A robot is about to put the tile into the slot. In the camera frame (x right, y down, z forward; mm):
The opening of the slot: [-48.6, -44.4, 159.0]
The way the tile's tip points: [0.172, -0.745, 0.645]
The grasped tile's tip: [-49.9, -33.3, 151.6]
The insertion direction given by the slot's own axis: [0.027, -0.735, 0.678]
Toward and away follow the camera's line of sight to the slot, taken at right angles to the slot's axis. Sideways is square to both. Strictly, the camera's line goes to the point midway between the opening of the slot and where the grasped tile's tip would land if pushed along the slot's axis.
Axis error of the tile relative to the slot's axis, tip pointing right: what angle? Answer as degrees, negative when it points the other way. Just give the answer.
6
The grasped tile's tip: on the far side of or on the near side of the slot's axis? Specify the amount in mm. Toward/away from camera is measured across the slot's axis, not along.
2.3 mm to the far side
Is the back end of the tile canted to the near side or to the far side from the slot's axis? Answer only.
far side
